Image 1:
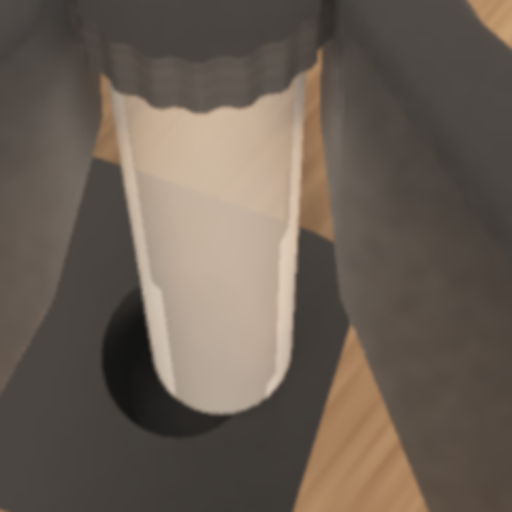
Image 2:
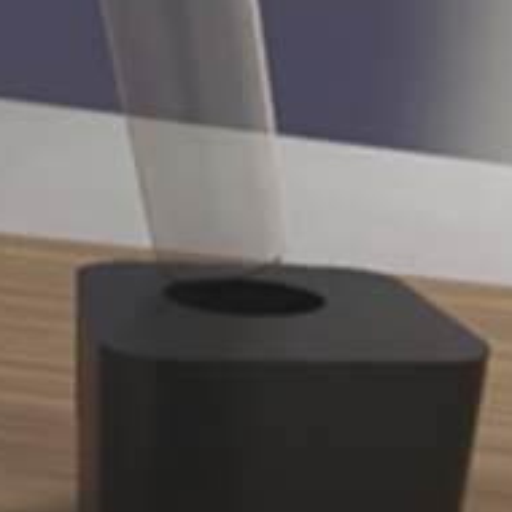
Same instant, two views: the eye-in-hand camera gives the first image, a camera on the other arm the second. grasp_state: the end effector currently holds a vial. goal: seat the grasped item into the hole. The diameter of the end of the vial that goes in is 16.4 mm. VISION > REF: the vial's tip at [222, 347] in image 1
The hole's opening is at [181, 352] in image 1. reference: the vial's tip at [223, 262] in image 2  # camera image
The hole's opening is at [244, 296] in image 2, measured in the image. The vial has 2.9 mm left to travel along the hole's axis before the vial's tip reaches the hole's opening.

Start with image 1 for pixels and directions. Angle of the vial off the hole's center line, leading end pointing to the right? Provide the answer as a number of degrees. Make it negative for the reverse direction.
-1

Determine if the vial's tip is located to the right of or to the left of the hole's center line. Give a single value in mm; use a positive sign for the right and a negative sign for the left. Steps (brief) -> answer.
Leading end at [222, 347], hole at [181, 352]
Gap along the axis ≈ 2.9 mm
Pushed straight in, it lands at [223, 351]
Its miss has a component of 42.5 px to the right
Scale that way ≈ 8.19 px/mm
Offset = 42.5 / 8.19 = 5.2 mm
Final answer: 5.2

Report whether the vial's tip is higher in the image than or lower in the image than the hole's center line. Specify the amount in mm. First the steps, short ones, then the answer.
Leading end at [222, 347], hole at [181, 352]
Gap along the axis ≈ 2.9 mm
Pushed straight in, it lands at [223, 351]
Its miss has a component of 0.5 px toward the top of the picture
Scale that way ≈ 8.54 px/mm
Offset = 0.5 / 8.54 = 0.1 mm
Final answer: 0.1 mm higher

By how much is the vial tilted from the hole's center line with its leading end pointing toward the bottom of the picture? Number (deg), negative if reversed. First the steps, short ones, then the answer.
Leading end at [222, 347]
50 mm back along its center line: [209, 108]
If it were straight, that would be at [194, 249]
The difference has a component of 146.6 px toward the top of the picture
At about 11.7 px/mm, that's 146.6 / 11.7 = 12.5 mm
Its top leans asin(12.5 / 50) = 14° that way, so its leading end points toward the bottom of the picture
Final answer: 14
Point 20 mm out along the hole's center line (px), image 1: [166, 323]
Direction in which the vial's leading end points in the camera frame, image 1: [0.00, 0.66, 0.75]
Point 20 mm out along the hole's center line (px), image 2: [256, 113]
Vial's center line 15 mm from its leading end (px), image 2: [201, 132]
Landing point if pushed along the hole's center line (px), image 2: [222, 286]

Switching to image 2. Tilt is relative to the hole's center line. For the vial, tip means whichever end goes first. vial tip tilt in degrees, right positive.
13

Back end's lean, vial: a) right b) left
b
